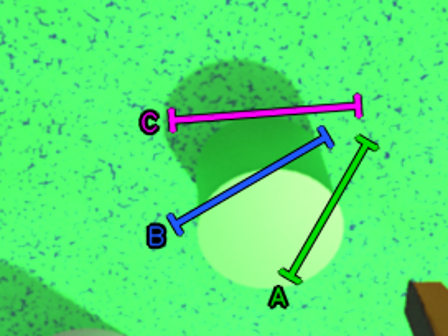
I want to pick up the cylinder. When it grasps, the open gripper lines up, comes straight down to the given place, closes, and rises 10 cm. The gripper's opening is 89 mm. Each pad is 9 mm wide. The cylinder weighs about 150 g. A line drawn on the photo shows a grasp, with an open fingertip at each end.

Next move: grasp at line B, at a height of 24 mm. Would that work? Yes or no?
Yes
